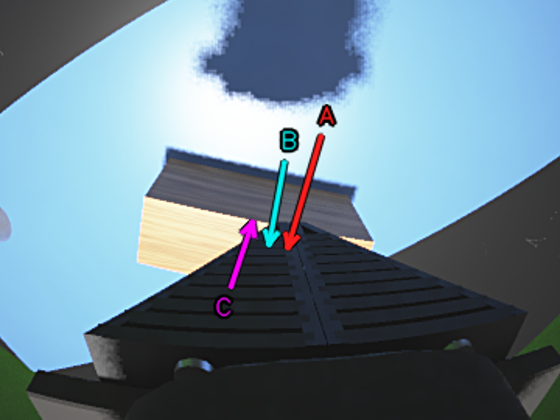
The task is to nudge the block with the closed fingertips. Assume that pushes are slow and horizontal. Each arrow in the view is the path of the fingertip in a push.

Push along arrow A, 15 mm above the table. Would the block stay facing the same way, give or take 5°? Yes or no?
No
